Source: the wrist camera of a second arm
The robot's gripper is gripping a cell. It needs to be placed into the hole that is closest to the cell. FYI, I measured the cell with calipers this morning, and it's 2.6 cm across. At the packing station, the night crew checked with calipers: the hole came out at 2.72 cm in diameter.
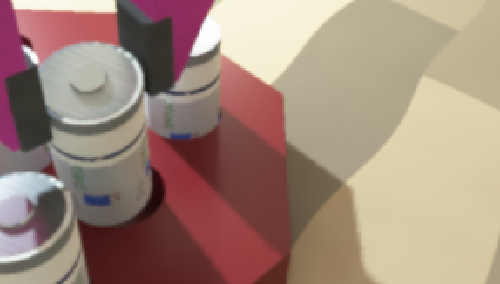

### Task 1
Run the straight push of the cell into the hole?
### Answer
Not yet. Tilt the cell's rear end 11 degrees further from the camera, pivoting on its tip. Move the cell 3.8 mm to the right and 1.0 mm further from the camera. Then guide it straight in.
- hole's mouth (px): (121, 191)
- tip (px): (107, 187)
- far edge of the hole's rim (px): (116, 160)
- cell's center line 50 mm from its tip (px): (88, 80)
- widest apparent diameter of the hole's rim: 90 px
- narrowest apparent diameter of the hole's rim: 66 px
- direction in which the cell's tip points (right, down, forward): [-0.06, 0.62, 0.78]
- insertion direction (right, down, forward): [-0.03, 0.76, 0.65]
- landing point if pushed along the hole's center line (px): (109, 196)
